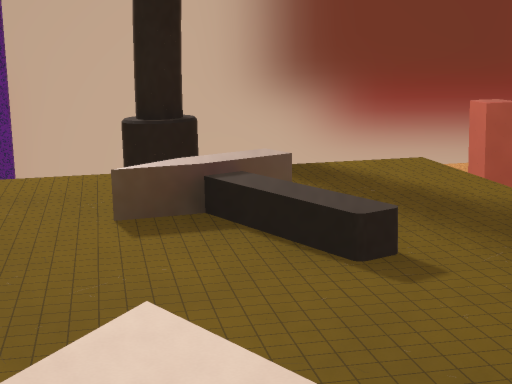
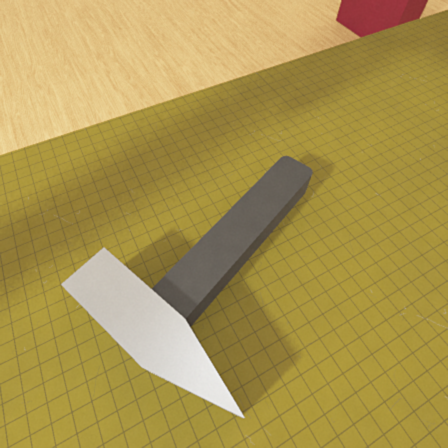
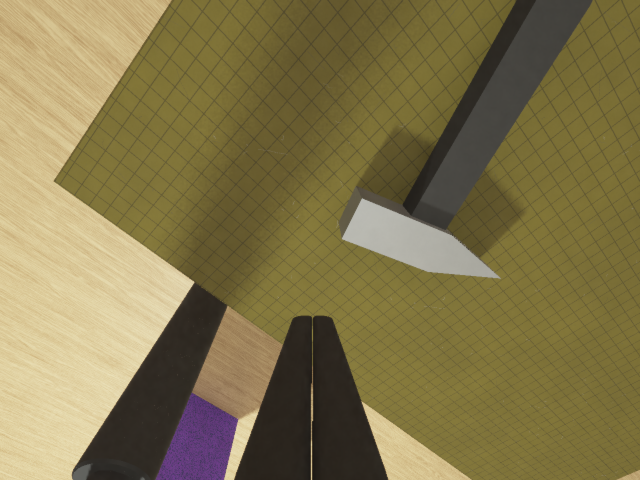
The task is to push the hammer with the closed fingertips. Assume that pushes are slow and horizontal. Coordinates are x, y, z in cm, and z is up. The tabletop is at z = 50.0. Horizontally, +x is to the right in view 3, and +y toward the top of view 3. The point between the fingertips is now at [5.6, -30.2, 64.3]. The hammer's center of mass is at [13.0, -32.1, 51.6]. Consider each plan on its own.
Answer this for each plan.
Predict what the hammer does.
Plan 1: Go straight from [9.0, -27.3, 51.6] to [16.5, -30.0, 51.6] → It slides, and turns clockwise by about 40° (seen from above).
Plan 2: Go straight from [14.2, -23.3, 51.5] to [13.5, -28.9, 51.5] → It slides, and turns clockwise by about 10° (seen from above).
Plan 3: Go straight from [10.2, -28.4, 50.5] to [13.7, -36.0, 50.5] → It slides, and turns counterclockwise by about 30° (seen from above).
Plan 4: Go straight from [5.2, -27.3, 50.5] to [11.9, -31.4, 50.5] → It slides along with almost no turn.
